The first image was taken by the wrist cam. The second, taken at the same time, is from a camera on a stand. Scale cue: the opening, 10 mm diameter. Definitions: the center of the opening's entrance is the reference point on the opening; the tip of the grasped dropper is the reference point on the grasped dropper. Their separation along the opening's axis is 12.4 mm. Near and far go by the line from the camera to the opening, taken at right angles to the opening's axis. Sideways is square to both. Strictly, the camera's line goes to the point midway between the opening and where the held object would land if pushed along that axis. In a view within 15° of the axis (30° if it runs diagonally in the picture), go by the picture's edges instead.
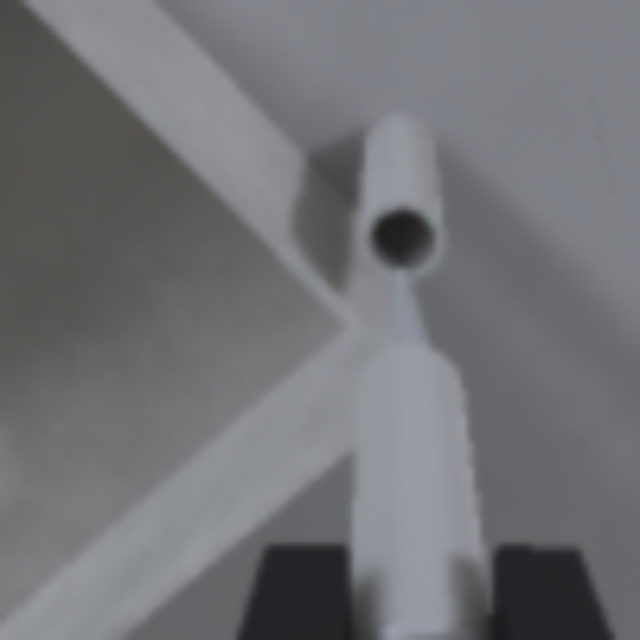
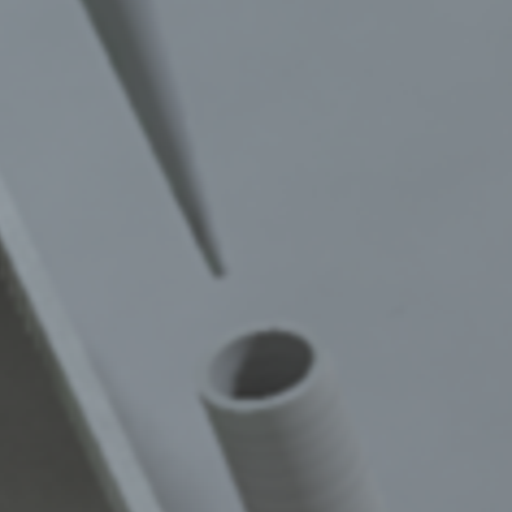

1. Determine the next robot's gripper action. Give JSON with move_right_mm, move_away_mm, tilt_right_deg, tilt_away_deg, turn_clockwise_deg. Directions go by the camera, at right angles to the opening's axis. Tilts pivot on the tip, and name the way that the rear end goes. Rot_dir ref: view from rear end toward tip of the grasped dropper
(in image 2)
{"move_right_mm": 0.5, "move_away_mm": 0.6, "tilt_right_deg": 0, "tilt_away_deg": 0, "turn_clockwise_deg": 0}
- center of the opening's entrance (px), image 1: (402, 241)
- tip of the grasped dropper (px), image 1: (402, 272)
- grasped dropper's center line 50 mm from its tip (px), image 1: (410, 413)
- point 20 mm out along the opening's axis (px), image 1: (403, 284)
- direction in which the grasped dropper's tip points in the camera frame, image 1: [-0.01, -0.53, 0.85]
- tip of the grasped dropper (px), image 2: (220, 272)
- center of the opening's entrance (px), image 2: (261, 365)
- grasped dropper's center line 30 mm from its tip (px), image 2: (124, 17)
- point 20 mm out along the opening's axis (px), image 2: (200, 205)
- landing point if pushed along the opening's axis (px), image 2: (257, 370)
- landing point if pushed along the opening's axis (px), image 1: (402, 246)
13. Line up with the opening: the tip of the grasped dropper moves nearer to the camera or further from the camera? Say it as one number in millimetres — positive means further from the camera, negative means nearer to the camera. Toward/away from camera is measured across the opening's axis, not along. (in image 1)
-0.8
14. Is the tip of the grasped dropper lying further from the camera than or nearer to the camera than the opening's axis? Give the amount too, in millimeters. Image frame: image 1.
further, 0.8 mm
